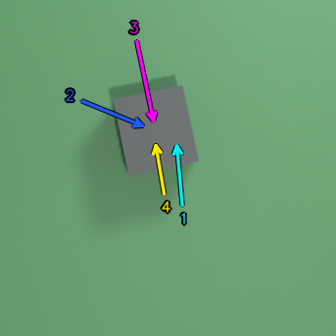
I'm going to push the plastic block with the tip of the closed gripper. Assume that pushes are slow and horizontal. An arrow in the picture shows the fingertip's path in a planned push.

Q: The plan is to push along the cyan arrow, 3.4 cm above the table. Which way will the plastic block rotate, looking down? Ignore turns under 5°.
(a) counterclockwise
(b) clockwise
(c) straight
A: a
